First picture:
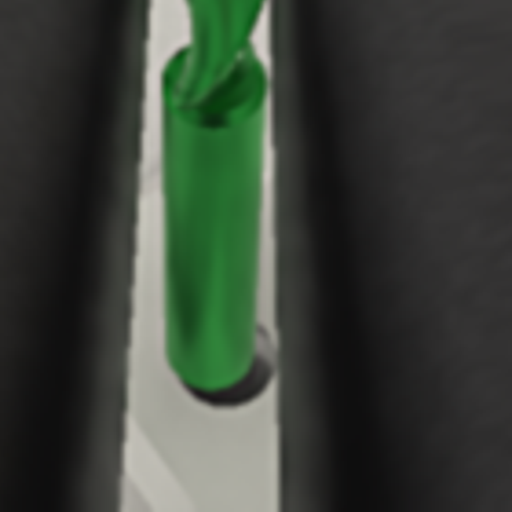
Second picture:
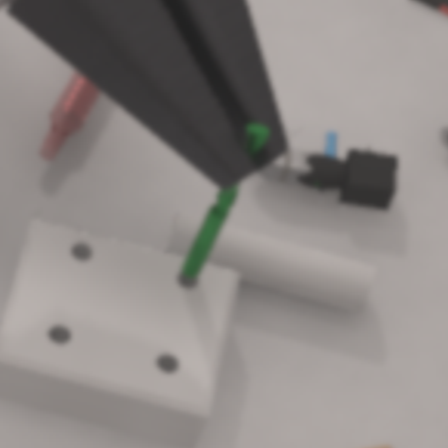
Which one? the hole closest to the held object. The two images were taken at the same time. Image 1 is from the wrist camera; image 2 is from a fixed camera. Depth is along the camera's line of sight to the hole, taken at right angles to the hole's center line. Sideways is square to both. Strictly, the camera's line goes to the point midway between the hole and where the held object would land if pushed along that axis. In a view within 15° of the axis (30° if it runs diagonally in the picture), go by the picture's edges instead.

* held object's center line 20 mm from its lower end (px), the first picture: (212, 164)
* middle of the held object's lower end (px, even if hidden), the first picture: (209, 349)
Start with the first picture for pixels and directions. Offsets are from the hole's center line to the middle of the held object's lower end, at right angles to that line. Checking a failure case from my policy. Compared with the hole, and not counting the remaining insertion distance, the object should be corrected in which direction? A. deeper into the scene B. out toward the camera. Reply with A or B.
A
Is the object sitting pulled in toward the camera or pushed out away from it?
Pulled in toward the camera, 0.7 mm.
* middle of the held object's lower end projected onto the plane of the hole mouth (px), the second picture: (188, 276)
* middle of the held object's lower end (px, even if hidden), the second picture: (190, 270)
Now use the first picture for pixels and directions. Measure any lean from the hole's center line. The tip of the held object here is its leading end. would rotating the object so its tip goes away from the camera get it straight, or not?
yes
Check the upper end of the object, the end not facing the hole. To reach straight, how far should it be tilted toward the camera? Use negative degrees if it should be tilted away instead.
3°
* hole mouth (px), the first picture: (225, 358)
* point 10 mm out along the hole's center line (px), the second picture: (196, 257)
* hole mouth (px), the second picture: (187, 279)
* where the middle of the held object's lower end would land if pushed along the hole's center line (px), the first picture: (209, 368)
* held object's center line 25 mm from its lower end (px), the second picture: (216, 217)
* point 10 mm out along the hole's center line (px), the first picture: (228, 281)
